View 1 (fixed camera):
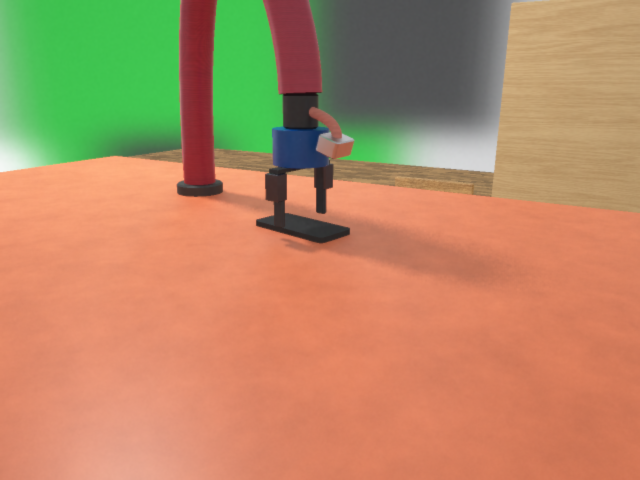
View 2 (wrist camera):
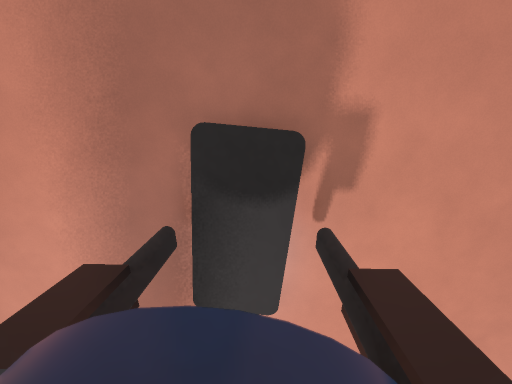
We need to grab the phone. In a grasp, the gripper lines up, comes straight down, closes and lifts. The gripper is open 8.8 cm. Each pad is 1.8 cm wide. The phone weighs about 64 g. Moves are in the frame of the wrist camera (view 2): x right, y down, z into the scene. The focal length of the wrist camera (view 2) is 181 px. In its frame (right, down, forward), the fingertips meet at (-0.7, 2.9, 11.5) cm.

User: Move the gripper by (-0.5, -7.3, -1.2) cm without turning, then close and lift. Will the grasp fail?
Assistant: Yes.

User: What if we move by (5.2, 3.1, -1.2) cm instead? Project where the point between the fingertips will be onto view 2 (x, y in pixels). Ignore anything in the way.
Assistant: (335, 298)

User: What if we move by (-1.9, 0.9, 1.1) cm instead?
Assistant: (218, 247)

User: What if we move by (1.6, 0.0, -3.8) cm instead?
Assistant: (278, 260)
